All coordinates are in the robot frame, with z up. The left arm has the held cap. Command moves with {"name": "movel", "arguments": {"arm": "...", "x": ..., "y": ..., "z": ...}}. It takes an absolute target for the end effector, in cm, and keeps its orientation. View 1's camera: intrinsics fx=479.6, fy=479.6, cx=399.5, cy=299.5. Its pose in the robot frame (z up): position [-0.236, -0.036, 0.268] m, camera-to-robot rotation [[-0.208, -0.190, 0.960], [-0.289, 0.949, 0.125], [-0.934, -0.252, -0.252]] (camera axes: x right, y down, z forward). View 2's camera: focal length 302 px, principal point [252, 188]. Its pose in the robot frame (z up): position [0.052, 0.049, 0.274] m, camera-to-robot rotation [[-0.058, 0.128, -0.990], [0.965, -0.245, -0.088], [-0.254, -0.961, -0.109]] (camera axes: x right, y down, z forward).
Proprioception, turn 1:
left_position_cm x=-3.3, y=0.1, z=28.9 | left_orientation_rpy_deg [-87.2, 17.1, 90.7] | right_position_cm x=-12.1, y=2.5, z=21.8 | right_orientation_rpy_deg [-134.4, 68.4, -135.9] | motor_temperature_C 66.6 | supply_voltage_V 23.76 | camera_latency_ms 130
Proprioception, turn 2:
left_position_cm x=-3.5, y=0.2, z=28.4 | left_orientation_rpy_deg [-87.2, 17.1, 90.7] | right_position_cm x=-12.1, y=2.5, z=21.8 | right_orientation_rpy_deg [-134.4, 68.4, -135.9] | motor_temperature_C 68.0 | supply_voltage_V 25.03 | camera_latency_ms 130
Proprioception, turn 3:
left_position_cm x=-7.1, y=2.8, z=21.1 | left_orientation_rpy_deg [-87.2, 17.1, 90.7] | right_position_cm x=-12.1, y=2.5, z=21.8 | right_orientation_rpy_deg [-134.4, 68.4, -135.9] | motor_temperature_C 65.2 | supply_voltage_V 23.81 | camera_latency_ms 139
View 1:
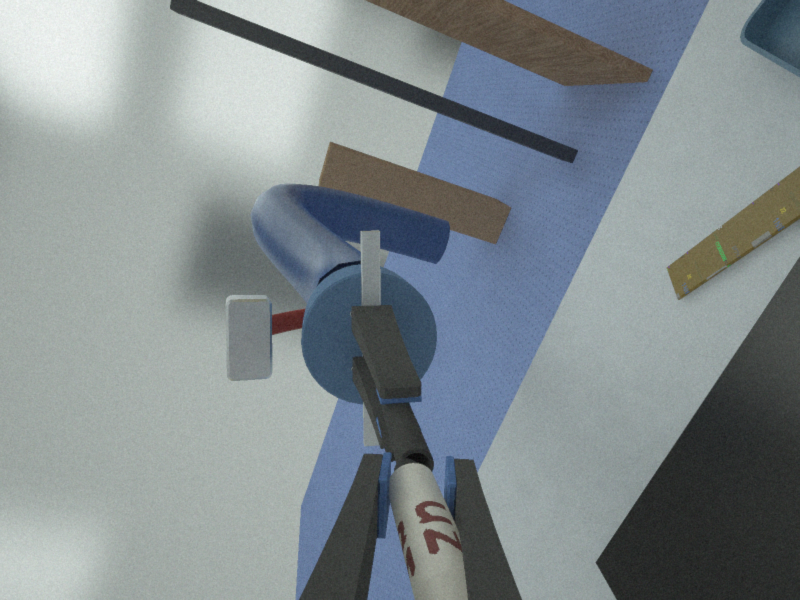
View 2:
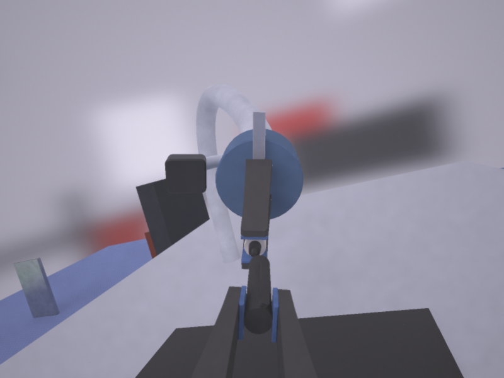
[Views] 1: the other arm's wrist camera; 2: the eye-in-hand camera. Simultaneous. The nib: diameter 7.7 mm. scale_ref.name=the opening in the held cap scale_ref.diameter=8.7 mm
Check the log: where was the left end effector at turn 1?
x=-3.3, y=0.1, z=28.9
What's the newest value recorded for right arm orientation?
[-134.4, 68.4, -135.9]
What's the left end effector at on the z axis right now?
21.1 cm
